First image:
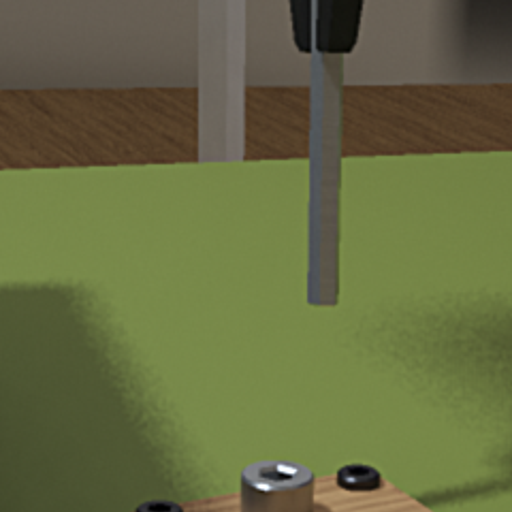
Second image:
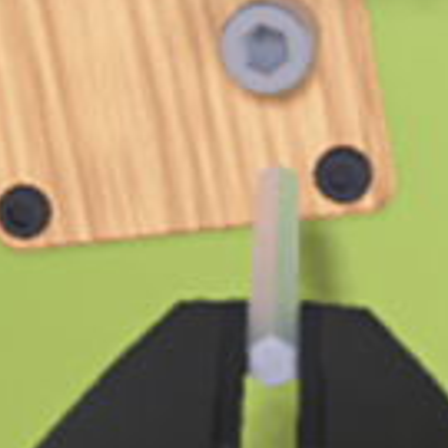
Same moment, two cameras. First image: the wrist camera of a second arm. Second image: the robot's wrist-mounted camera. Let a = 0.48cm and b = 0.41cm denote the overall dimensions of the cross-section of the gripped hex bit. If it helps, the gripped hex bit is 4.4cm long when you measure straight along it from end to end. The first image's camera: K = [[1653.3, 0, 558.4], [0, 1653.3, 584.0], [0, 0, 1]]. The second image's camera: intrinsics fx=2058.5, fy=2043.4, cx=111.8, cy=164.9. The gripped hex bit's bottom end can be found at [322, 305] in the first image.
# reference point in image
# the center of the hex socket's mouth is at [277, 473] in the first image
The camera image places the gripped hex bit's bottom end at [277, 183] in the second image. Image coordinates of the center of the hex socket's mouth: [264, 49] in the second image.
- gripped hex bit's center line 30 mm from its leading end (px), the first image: [326, 92]
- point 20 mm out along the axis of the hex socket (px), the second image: [226, 93]
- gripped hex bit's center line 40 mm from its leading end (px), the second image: [272, 345]
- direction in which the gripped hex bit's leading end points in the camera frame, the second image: [0.09, -0.33, 0.94]
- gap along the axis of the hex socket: 23.4 mm
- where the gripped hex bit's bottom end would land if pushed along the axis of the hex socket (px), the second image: [317, 123]
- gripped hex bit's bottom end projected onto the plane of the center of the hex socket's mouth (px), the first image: [317, 453]

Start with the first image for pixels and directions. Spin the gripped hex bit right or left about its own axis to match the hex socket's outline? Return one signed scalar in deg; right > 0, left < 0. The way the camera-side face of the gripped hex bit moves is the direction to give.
12

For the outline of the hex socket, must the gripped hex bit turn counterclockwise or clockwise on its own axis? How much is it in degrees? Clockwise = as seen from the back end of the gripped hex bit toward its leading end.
counterclockwise, 12°

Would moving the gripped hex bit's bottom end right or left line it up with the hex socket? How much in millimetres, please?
left, 5.9 mm

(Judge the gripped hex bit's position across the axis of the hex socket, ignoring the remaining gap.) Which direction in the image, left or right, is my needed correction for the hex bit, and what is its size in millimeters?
Left, 5.9 mm

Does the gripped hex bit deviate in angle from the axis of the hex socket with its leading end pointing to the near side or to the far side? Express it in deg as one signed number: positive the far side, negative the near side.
-11

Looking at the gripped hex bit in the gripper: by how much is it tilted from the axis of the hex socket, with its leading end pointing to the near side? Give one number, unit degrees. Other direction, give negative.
11

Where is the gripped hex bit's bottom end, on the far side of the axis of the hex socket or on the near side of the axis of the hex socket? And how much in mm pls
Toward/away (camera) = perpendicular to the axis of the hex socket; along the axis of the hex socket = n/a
far side, 8.5 mm

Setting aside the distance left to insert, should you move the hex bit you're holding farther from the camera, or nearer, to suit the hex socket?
Nearer
